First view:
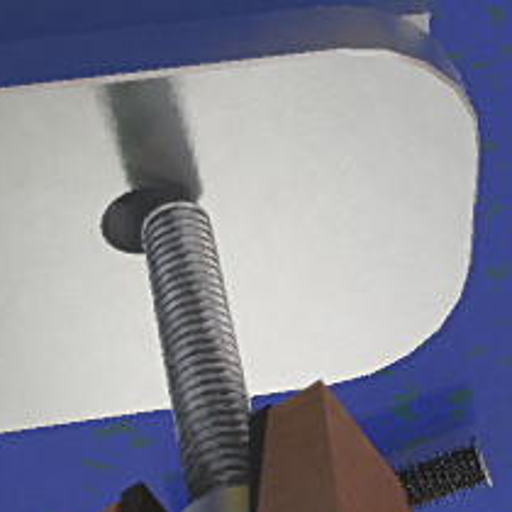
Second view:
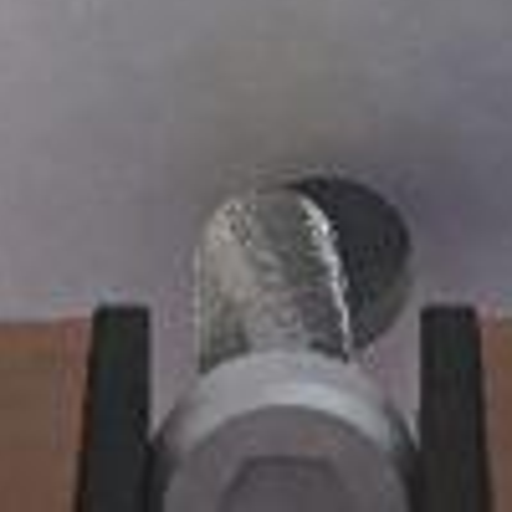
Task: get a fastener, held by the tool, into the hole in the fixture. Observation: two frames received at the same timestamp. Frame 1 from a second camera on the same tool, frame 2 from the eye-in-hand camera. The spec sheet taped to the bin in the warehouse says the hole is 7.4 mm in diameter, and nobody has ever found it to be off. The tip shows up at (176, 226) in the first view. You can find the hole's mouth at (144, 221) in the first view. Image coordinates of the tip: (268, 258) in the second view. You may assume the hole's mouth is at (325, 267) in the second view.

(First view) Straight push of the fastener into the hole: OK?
No. Shift the fastener 2 mm to the left. Then guide it straight in.
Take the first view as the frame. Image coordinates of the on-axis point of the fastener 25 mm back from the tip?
(222, 462)
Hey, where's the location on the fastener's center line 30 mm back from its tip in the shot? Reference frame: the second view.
(282, 479)
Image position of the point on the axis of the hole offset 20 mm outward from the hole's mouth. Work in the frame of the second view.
(328, 405)
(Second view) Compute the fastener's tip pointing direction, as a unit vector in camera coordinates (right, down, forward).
[-0.06, 0.01, 1.00]
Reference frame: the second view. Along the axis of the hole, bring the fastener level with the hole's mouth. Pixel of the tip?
(268, 248)
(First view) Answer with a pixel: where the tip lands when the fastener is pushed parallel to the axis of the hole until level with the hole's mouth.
(172, 212)
